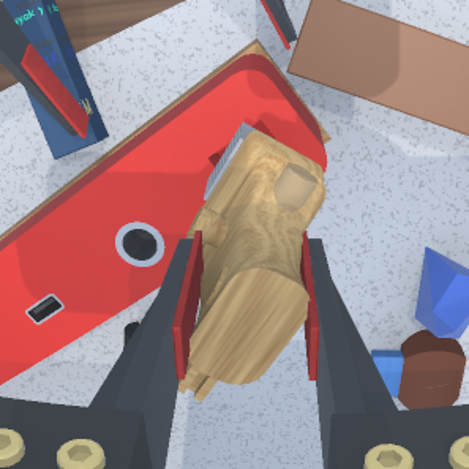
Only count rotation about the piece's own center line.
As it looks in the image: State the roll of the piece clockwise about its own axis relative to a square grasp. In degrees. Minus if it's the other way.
30.8
